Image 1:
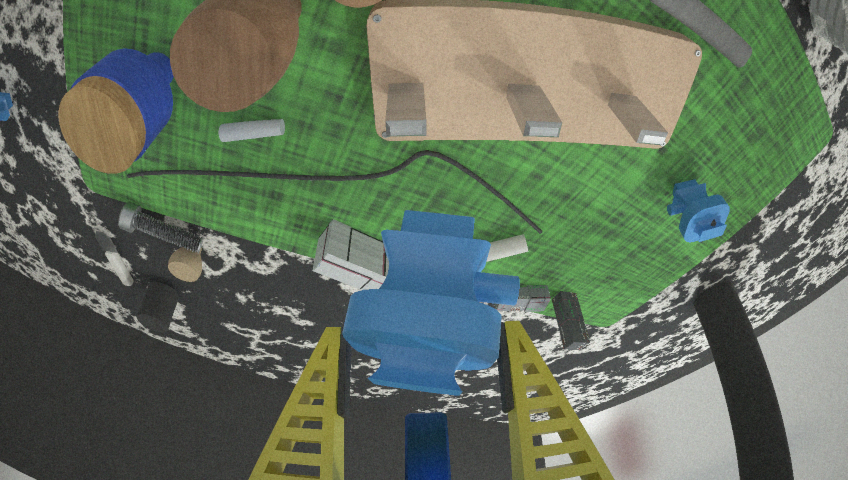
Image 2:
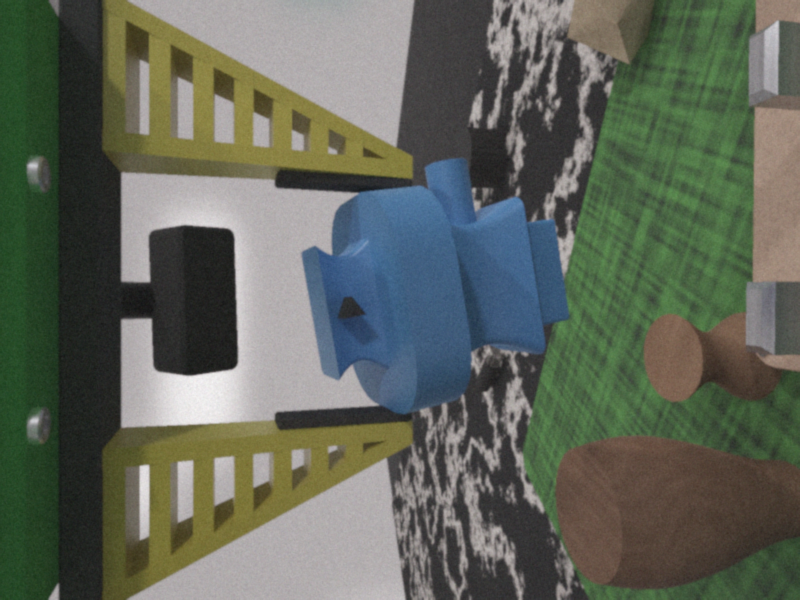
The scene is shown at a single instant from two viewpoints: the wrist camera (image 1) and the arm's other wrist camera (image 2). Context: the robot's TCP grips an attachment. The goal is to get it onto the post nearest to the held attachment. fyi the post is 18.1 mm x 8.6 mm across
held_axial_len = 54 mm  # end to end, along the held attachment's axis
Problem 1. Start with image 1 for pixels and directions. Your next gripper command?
Swing the attachment's tail end 10 degrees right and 11 degrees closer to the camera, pivoting on its leading end. Shift the attachment 11.0 mm left and 0.8 mm closer to the camera. Then push it straight on.

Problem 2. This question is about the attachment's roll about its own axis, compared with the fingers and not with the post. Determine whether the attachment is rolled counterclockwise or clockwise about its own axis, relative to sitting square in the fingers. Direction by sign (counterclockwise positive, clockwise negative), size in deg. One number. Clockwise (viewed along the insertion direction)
1
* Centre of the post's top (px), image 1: [406, 130]
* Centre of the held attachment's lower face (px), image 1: [439, 223]
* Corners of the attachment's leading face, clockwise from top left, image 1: [404, 209], [474, 216], [471, 237], [406, 230]
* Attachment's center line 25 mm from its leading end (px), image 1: [429, 293]
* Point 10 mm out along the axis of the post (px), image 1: [406, 143]
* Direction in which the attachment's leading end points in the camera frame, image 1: [0.14, -0.87, 0.48]
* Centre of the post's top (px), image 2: [753, 317]
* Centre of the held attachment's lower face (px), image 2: [544, 271]
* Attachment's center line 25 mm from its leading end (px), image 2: [449, 289]
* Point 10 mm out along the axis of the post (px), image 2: [718, 317]
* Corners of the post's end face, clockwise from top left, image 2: [746, 289], [761, 289], [760, 346], [745, 344]
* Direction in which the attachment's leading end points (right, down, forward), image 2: [0.91, -0.17, 0.37]
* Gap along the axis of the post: 56.6 mm
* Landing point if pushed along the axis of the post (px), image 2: [755, 273]
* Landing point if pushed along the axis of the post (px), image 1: [430, 131]

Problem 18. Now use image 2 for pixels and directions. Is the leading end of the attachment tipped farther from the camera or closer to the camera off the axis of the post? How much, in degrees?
12 degrees farther

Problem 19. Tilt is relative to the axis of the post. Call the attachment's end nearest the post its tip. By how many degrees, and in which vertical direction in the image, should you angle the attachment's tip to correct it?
10° down

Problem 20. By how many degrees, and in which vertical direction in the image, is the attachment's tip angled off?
10° up
